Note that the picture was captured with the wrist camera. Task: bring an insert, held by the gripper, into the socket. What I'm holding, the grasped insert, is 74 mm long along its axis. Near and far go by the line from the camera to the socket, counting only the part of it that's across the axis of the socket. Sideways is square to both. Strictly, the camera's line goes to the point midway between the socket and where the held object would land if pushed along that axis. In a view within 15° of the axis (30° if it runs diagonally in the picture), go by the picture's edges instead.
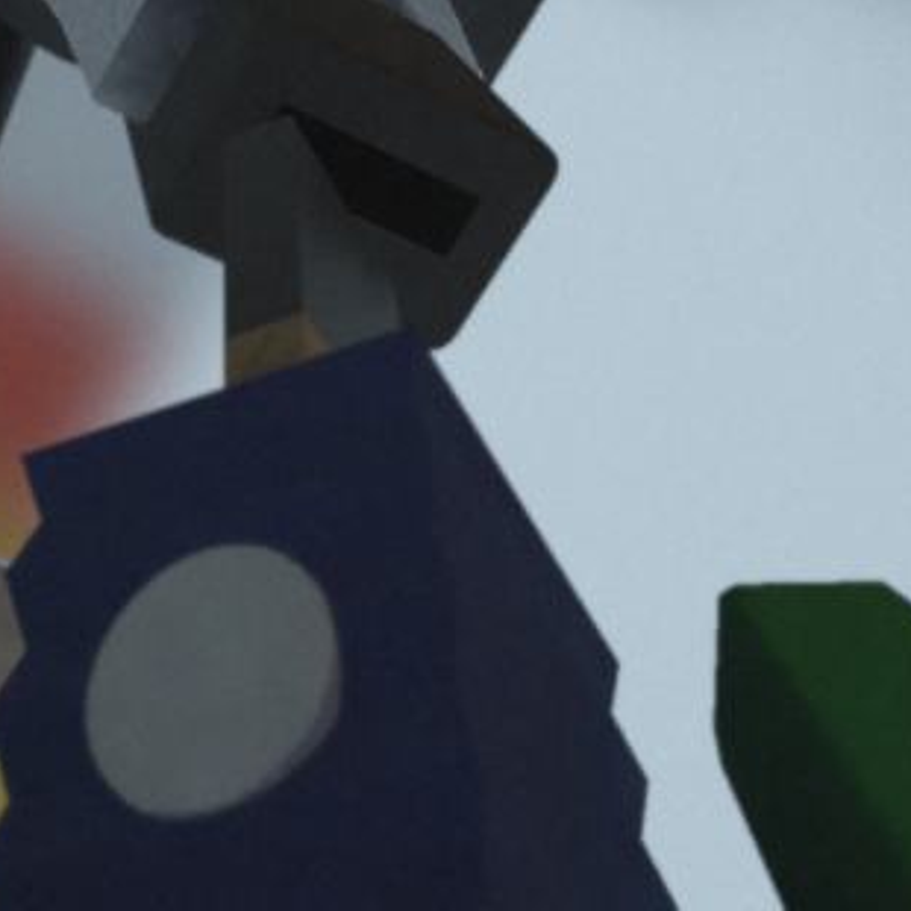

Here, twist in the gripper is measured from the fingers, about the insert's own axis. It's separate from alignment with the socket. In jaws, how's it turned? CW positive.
-24°
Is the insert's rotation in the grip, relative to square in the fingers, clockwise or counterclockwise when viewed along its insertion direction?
Counterclockwise
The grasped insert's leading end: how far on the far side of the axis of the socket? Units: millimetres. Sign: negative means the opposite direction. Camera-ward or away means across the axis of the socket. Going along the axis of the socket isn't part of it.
-5
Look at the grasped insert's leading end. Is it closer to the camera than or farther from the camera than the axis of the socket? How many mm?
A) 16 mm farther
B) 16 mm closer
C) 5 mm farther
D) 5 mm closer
D
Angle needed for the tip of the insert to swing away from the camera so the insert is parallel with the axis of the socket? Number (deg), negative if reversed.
+12
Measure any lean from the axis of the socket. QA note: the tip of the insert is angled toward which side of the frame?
Right
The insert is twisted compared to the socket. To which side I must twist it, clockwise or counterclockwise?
Counterclockwise
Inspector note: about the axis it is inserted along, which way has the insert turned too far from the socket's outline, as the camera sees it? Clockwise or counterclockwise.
clockwise
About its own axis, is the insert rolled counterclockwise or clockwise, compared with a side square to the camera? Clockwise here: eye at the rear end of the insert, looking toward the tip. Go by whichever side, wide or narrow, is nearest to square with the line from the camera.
counterclockwise
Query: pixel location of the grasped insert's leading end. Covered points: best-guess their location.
[311, 211]
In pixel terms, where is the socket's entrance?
[366, 182]
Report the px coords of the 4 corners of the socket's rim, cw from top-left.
[283, 102], [482, 198], [445, 257], [246, 164]
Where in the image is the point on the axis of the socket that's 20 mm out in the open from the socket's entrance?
[463, 336]
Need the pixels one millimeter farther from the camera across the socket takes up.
13.7
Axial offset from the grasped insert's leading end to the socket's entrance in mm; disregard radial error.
8 mm
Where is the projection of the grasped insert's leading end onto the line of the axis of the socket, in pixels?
[402, 238]
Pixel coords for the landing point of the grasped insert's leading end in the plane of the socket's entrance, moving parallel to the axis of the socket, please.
[283, 156]
